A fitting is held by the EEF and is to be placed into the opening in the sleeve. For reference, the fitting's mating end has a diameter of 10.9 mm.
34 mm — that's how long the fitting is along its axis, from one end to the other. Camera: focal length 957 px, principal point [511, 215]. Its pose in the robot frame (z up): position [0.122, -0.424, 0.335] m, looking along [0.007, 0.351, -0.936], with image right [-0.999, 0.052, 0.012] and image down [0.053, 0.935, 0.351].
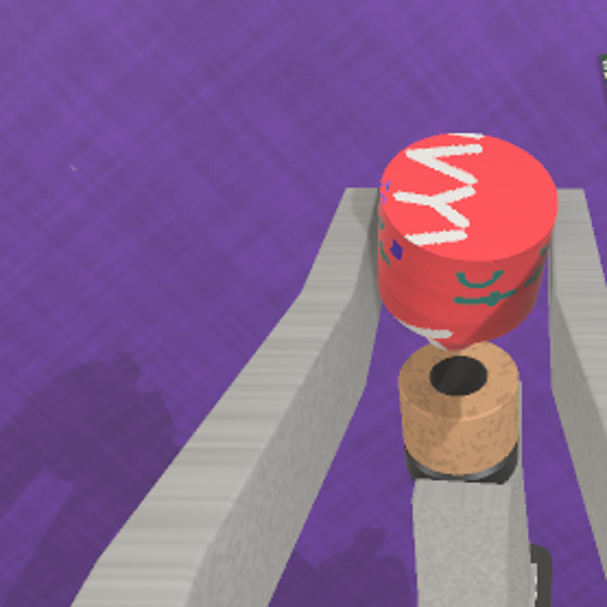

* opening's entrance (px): [458, 375]
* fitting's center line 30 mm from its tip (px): [467, 210]
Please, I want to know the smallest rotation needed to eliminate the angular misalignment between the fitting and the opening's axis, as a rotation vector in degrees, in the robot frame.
[13, 1, 7]
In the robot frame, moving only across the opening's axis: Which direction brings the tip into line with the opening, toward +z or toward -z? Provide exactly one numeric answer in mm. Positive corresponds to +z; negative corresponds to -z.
-7.6
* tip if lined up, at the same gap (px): [455, 299]
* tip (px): [451, 326]
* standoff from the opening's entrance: 19.0 mm
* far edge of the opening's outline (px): [457, 355]
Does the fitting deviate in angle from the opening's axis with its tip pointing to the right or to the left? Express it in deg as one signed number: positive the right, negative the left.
-6
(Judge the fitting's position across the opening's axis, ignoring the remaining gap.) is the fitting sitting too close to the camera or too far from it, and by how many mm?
too close to the camera, 7.8 mm
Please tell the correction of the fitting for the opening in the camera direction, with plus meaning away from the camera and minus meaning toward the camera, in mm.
+7.8 mm
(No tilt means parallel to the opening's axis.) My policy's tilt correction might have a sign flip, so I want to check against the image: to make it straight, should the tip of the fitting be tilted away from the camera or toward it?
The tip should be tilted toward the camera.
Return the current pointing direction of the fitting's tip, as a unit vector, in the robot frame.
[0.17, 0.88, -0.44]
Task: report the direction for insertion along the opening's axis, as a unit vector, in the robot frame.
[0.05, 0.97, -0.22]
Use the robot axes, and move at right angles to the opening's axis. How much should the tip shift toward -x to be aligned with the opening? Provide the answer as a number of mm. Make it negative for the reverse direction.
0.5
